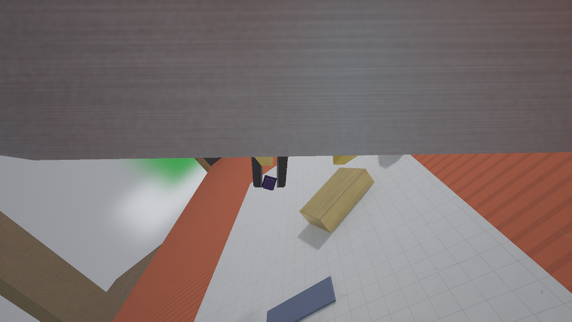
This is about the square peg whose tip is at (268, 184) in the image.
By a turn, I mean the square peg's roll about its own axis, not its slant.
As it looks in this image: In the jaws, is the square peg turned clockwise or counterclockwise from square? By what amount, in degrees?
Clockwise, 15.7 deg
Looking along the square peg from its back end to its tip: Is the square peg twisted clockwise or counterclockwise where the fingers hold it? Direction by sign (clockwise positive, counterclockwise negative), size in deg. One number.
-15.7
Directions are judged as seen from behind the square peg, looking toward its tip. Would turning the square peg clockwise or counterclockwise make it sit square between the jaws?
Clockwise
